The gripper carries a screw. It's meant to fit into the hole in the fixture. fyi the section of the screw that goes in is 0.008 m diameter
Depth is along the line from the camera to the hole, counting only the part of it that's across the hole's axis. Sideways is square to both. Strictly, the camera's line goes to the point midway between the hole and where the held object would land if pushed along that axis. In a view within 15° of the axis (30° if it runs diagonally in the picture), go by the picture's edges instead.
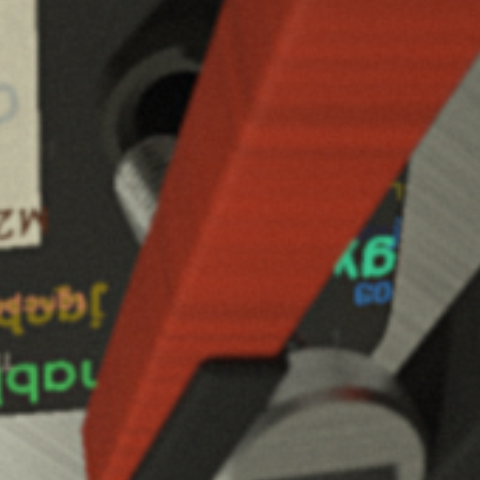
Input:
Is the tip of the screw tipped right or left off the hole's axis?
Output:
Left
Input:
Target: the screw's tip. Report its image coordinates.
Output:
(156, 173)
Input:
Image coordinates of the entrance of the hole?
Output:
(182, 121)
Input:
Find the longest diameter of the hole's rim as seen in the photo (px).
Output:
97 px
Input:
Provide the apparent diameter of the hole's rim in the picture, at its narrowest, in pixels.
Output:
81 px
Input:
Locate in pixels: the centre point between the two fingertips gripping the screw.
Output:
(267, 477)
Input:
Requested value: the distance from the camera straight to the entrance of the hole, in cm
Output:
18.8 cm
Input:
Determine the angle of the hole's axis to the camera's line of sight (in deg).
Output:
27 degrees
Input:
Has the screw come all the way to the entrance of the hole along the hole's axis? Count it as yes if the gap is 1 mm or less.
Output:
No
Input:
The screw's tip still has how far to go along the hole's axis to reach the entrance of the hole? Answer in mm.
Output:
9.7 mm
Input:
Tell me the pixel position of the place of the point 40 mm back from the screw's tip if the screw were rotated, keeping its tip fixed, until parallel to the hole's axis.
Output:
(221, 412)
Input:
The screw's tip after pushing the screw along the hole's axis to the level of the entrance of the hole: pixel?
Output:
(143, 128)
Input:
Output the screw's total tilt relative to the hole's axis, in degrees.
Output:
6 degrees
